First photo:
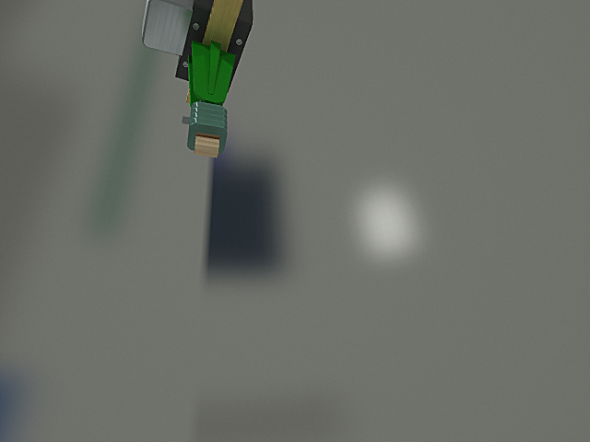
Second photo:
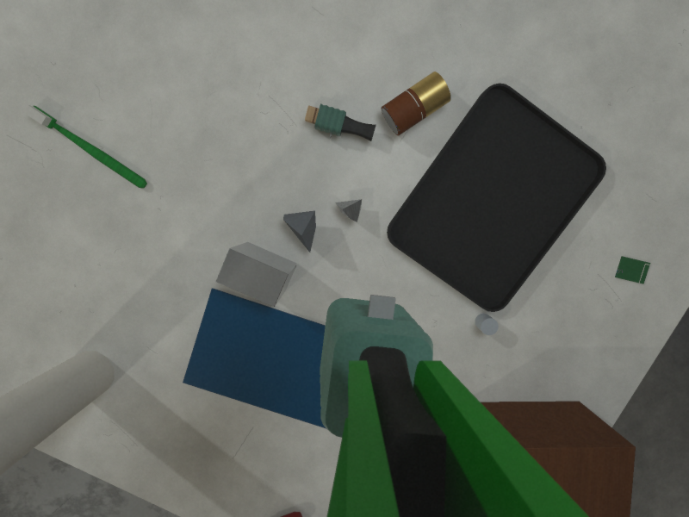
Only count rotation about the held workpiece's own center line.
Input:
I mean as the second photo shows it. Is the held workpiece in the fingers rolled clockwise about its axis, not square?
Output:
yes
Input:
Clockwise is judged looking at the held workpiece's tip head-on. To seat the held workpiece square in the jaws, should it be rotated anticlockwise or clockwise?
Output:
clockwise
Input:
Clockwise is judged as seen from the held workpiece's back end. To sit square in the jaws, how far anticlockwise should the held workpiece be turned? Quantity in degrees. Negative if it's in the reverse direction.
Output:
7.3
